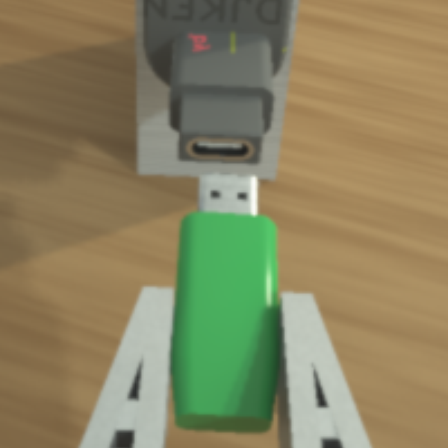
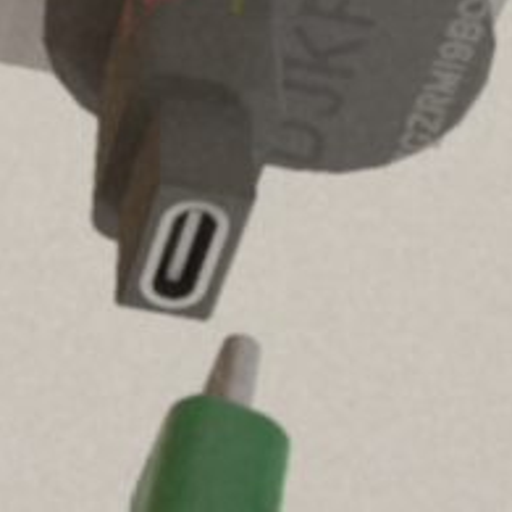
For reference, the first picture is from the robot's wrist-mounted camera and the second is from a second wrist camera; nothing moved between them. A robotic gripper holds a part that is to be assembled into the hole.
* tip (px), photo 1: [228, 177]
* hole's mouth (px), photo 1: [220, 149]
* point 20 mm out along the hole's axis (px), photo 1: [218, 268]
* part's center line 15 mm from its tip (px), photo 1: [226, 287]
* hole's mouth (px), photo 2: [184, 255]
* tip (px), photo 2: [229, 374]
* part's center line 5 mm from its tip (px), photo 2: [216, 439]
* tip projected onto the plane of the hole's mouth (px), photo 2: [226, 275]
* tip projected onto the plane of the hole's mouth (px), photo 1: [228, 134]

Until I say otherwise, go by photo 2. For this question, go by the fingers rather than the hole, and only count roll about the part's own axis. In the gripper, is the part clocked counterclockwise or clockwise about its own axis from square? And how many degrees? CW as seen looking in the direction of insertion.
2° clockwise

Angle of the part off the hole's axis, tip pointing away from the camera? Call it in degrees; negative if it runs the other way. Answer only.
3

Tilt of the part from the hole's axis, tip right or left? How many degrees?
10° right

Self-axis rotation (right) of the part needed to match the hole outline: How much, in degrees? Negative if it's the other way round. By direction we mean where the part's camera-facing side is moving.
-2

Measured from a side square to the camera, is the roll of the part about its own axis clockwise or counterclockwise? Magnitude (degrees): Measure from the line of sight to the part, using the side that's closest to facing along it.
9° clockwise

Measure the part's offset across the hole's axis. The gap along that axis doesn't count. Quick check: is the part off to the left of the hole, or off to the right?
It's off to the right.

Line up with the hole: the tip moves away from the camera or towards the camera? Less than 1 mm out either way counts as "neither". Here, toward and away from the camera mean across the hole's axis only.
towards

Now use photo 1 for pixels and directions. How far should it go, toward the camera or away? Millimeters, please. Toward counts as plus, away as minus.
-3 mm
